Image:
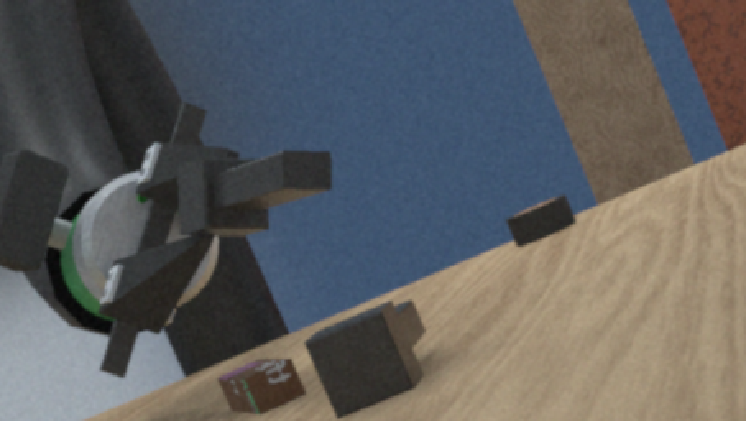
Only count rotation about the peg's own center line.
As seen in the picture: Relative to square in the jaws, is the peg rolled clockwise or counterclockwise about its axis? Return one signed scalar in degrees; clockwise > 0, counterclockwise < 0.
-20
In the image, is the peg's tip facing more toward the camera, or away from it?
Toward
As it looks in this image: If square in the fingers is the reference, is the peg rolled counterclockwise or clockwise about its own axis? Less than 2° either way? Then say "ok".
Counterclockwise
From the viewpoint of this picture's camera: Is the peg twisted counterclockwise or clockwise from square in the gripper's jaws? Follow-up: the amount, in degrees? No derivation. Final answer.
Counterclockwise, 20°
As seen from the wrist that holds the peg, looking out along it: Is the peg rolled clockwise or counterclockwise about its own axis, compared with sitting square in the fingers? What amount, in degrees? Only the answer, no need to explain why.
Clockwise, 20°
